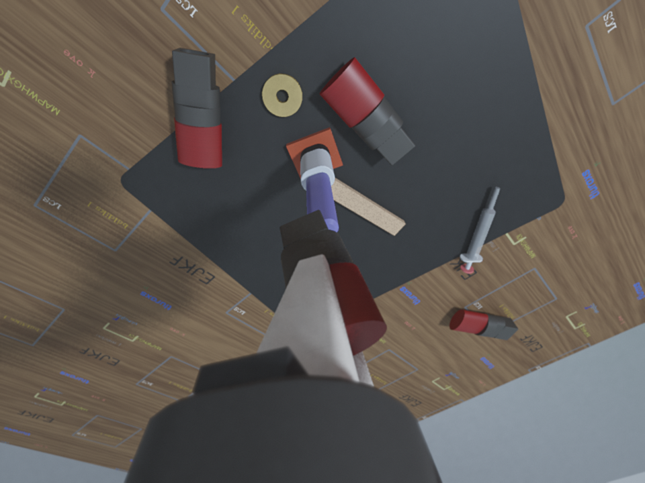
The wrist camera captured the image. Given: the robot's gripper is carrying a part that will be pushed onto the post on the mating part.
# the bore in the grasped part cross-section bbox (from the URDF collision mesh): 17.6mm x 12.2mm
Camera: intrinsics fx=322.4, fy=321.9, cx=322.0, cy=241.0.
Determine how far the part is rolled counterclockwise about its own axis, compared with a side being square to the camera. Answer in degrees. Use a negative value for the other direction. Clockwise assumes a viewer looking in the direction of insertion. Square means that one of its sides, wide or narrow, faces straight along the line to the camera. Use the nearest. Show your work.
Across its leading end, its midline runs from (285, 239) to (325, 221)
Square to the camera, that would run from (284, 237) to (326, 224)
So it's rolled about 7° counterclockwise
So: 7

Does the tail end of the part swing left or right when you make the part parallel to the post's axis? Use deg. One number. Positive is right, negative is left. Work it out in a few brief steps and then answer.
Leading end at (305, 230)
20 mm back along its center line: (312, 251)
If it were straight, that would be at (306, 254)
The difference has a component of 6.2 px right
At about 2.09 px/mm, that's 6.2 / 2.09 = 3.0 mm
Its tail end leans asin(3.0 / 20) = 9° that way, so its leading end points left
So: -9

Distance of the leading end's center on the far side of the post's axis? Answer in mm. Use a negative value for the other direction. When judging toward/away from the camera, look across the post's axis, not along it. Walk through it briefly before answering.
Leading end at (305, 230), post at (323, 231)
Gap along the axis ≈ 1.9 mm
Pushed straight on, it lands at (305, 228)
Its miss has a component of 4.1 px to the near side
Scale that way ≈ 1.54 px/mm
Offset = 4.1 / 1.54 = 2.7 mm
So: -2.7
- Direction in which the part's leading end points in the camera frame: [-0.20, -0.53, 0.82]
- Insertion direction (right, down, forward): [-0.06, -0.59, 0.80]
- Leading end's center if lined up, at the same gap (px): (323, 233)
